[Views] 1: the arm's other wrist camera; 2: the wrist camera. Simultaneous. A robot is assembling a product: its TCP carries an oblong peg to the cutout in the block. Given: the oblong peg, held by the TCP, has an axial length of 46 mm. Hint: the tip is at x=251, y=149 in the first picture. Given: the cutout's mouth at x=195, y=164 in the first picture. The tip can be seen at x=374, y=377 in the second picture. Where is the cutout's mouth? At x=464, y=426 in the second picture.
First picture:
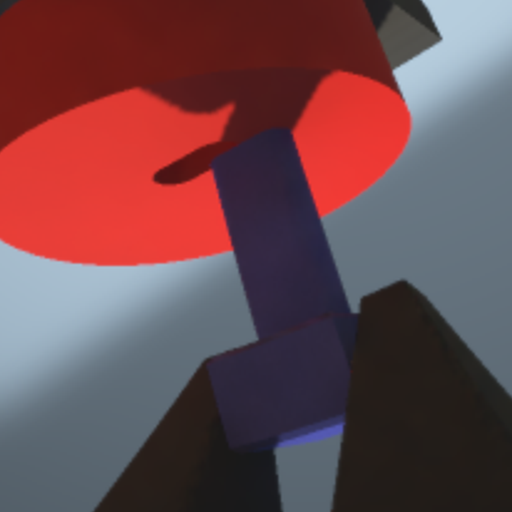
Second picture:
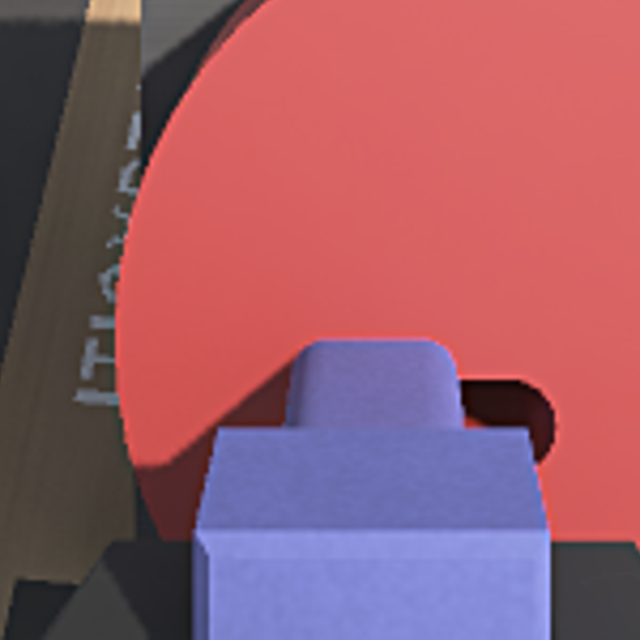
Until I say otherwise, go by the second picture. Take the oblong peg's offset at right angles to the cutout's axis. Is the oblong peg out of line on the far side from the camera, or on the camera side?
On the camera side, 4.7 mm.
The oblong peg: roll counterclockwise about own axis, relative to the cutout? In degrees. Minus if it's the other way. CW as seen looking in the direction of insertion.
0
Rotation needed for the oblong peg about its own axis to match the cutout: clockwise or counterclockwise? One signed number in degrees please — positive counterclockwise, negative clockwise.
0
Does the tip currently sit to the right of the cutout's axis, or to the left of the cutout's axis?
Left
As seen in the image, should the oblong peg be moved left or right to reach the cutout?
Right
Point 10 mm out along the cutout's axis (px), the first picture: x=209, y=220
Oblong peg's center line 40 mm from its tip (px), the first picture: x=324, y=389
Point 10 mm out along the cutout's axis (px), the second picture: x=471, y=483
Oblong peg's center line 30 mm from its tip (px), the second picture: x=373, y=569
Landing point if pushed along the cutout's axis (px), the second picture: x=374, y=377
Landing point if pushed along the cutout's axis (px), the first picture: x=250, y=148
